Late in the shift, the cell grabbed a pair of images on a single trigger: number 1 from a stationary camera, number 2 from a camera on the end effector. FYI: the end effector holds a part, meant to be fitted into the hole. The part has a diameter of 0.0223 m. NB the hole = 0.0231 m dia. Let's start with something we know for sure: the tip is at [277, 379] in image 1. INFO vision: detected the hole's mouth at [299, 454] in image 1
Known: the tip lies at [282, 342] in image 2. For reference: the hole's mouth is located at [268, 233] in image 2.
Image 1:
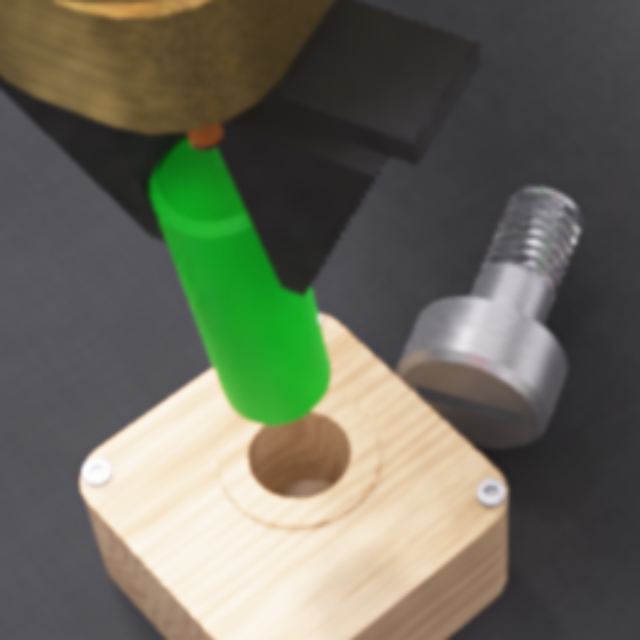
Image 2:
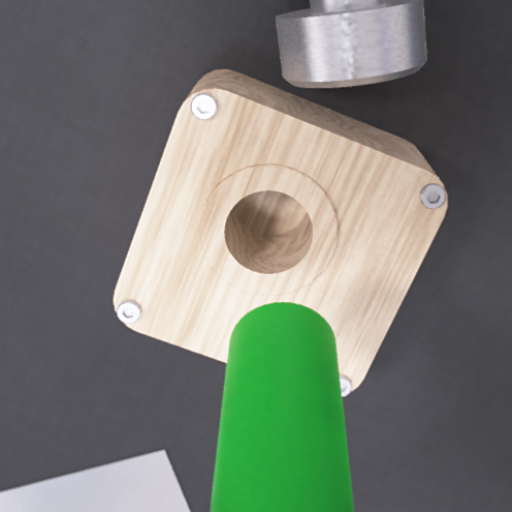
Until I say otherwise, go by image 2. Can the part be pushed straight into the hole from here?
Not yet. Tilt the part's back end 7° toward the camera, pivoting on its tip. Shift the part 0.004 m left and 0.009 m toward the camera. Then push it straight in.
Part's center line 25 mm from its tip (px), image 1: [258, 318]
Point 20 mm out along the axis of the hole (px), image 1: [292, 404]
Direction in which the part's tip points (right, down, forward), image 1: [0.06, 0.52, 0.85]
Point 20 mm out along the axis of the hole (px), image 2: [267, 262]
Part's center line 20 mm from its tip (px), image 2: [282, 404]
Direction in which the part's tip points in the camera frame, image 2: [0.00, -0.45, 0.89]
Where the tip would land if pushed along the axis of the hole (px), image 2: [282, 264]
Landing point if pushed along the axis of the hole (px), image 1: [294, 491]

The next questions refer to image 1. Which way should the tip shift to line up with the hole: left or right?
Right
